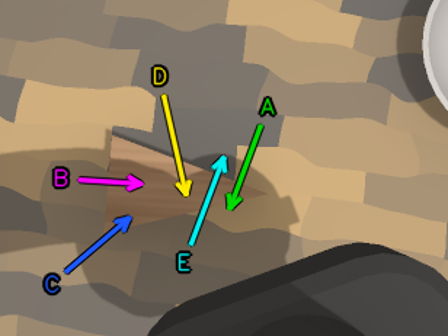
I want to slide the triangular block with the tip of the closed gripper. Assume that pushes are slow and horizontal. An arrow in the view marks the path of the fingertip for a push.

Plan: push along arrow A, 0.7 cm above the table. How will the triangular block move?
It slides, and turns clockwise by about 30° (seen from above).
